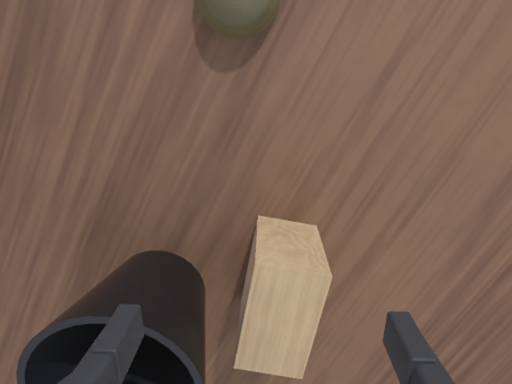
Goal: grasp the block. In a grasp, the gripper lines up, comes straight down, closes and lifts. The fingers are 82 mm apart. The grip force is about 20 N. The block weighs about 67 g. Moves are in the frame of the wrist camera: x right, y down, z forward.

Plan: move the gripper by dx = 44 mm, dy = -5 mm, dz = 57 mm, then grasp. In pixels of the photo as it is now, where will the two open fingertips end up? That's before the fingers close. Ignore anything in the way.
(265, 269) and (430, 273)

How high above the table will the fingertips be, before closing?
34 mm

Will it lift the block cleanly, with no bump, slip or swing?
No.

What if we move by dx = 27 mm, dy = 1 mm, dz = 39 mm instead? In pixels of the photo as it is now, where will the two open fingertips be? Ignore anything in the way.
(229, 290) and (411, 295)

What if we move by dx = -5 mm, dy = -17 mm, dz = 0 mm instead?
(127, 269) and (368, 275)

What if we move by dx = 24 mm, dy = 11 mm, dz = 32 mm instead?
(221, 318) and (412, 323)

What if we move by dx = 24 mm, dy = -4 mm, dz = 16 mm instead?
(218, 295) and (432, 301)
